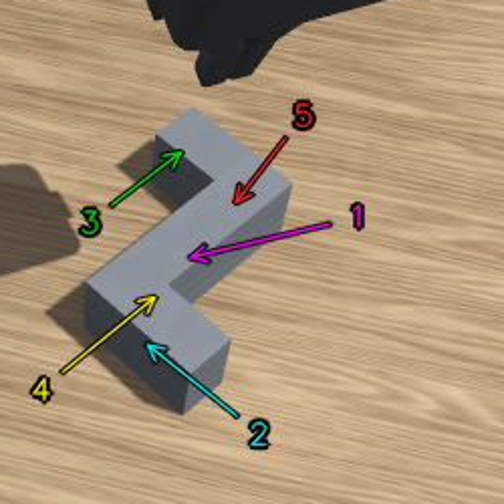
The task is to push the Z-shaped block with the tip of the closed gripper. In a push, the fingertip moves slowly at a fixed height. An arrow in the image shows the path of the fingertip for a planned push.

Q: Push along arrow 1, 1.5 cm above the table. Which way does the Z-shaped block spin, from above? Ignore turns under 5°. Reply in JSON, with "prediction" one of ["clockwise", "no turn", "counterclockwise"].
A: {"prediction": "counterclockwise"}
